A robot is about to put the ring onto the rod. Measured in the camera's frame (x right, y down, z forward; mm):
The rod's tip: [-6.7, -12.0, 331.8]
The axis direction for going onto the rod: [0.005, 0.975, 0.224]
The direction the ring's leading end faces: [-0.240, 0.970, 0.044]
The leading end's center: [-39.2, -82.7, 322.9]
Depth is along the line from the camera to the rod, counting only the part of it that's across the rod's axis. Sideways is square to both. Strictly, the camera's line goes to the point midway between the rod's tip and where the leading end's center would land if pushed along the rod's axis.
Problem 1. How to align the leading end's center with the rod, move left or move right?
right
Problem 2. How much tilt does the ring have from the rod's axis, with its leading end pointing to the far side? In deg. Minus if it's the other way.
-9.3
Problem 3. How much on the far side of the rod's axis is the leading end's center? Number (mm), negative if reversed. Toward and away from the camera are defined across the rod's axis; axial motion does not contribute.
9
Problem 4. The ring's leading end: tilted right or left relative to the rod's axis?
left
